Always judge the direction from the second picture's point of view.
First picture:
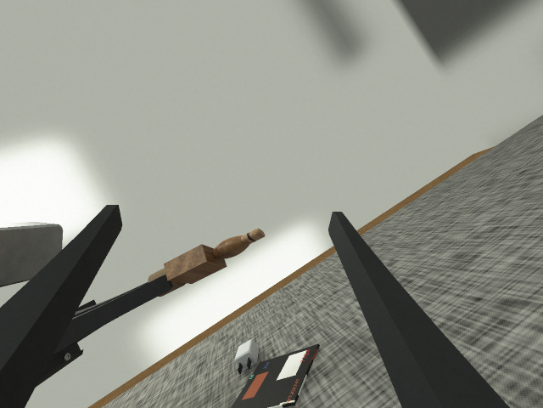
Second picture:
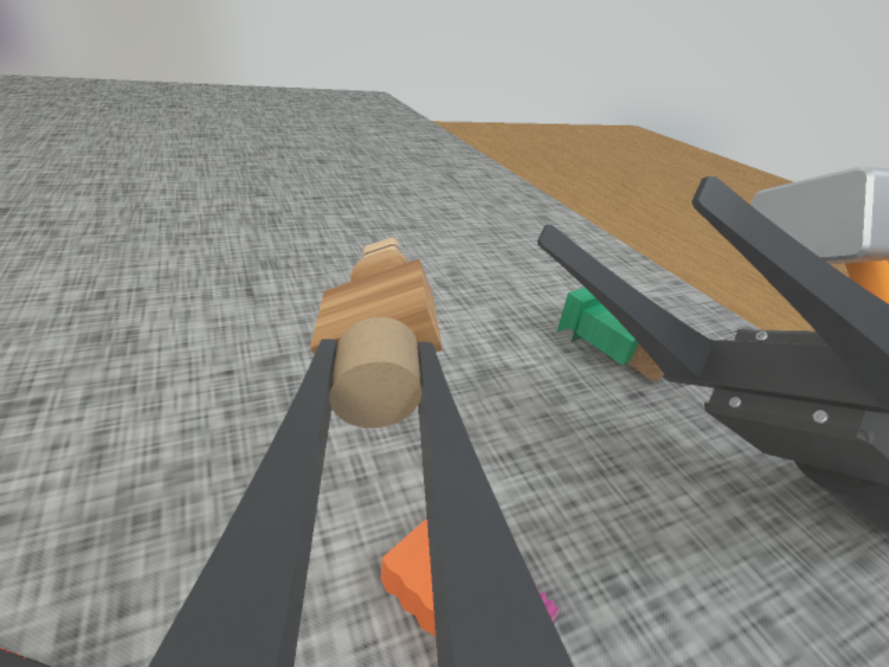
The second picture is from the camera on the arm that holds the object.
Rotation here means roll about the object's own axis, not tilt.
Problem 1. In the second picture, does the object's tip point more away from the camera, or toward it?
Away

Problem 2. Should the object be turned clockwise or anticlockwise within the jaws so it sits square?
Clockwise
